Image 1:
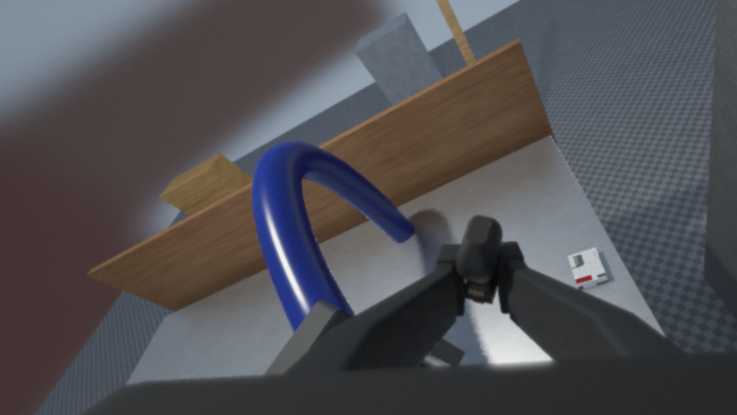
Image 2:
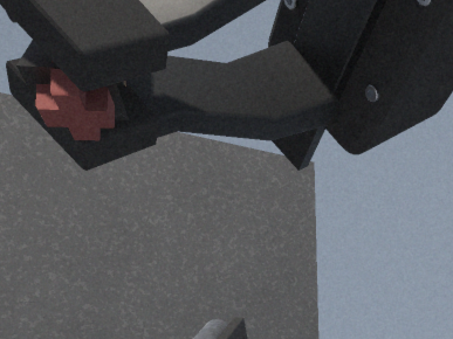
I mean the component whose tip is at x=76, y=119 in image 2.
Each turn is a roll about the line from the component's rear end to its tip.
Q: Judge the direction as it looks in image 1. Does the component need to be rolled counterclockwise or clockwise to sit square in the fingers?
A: counterclockwise
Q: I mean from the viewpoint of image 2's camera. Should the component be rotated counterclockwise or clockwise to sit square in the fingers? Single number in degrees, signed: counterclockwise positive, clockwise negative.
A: -16.3
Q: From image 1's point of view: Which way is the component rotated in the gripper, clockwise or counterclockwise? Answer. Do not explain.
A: clockwise
